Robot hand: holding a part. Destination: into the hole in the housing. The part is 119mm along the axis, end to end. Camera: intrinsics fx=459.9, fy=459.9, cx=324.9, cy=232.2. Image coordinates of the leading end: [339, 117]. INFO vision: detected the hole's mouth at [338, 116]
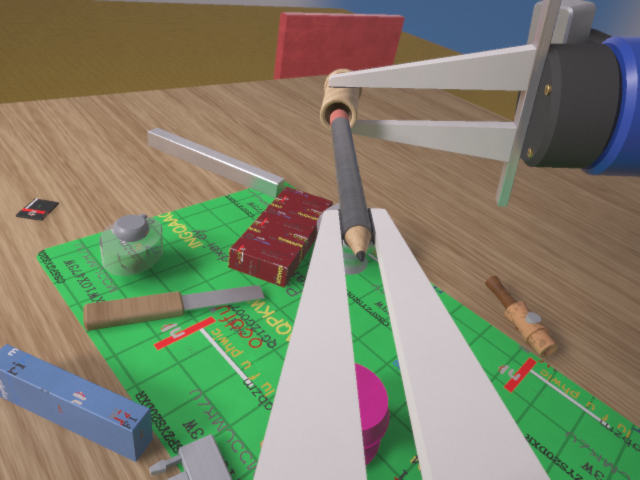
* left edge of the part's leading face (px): [331, 116]
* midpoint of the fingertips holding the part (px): [354, 214]
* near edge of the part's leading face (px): [340, 110]
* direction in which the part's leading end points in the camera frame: [-0.03, -0.55, 0.83]
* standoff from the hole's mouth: 14.5 mm
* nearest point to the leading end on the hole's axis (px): [336, 128]
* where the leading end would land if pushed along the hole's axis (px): [341, 106]
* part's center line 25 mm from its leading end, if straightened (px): [335, 140]

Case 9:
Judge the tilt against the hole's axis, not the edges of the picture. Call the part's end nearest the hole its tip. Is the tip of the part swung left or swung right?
It's swung left.

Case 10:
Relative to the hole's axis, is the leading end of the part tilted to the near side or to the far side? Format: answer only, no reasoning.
far side

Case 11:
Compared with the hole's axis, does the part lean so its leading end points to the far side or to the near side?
far side

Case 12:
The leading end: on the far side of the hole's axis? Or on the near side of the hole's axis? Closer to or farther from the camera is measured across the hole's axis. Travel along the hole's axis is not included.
near side

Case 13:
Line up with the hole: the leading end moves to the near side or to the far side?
far side
